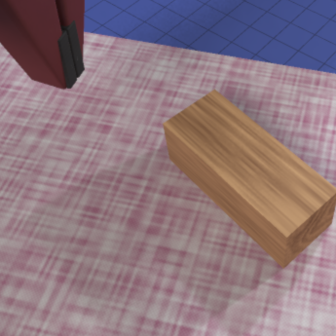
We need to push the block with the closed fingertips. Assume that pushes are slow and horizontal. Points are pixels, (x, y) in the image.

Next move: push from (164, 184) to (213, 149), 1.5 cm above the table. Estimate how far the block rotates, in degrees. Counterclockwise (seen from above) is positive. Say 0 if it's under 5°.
-31
